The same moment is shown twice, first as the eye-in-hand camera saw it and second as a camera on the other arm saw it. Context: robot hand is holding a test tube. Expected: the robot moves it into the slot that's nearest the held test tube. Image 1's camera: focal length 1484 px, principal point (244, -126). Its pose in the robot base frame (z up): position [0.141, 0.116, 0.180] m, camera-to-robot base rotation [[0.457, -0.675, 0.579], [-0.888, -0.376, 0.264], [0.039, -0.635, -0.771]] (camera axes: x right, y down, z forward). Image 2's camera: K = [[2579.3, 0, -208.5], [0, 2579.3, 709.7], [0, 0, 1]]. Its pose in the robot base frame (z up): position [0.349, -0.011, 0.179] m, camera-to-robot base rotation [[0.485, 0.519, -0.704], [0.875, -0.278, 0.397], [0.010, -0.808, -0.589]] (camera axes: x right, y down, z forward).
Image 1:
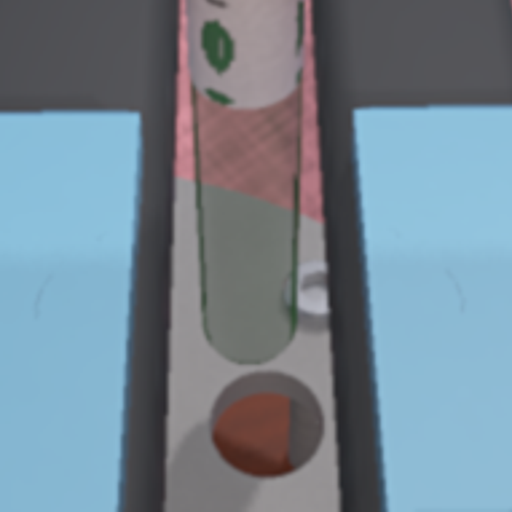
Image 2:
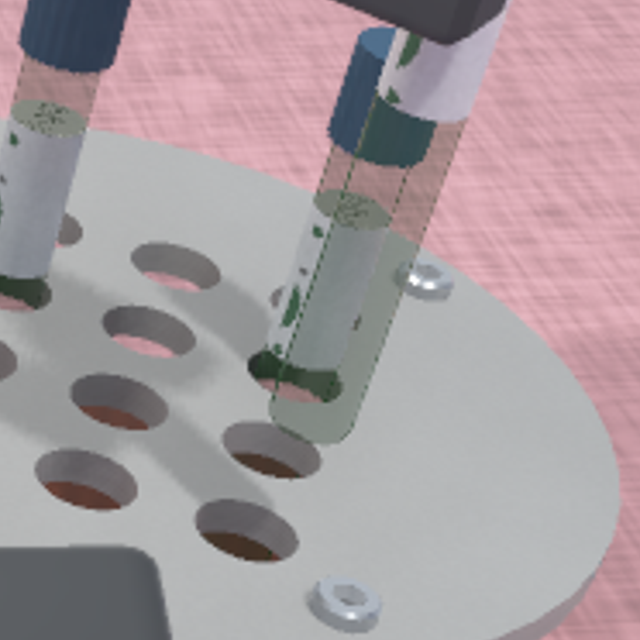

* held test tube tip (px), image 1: (249, 326)
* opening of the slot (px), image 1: (266, 422)
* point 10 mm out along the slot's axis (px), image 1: (266, 362)
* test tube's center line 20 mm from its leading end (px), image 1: (247, 180)
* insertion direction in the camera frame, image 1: [0.01, 0.75, 0.66]
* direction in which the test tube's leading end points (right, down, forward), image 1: [0.01, 0.75, 0.66]
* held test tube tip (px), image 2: (308, 423)
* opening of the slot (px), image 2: (246, 530)
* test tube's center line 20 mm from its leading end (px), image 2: (375, 234)
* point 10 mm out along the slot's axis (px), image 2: (276, 444)
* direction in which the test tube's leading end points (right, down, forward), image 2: [-0.17, 0.77, 0.62]
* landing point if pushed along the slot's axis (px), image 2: (269, 532)
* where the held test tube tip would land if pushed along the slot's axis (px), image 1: (250, 404)
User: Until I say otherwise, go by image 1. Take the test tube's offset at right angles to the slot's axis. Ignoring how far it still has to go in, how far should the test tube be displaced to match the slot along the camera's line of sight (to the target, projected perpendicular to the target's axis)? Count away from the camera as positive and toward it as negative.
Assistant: -1.8 mm
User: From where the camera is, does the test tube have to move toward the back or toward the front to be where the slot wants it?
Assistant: front
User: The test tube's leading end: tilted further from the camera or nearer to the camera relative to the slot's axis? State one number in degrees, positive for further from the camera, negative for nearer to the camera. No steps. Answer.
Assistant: 0
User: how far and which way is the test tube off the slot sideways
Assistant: 1.4 mm left
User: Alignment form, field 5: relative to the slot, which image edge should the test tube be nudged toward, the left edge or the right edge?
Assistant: Right edge
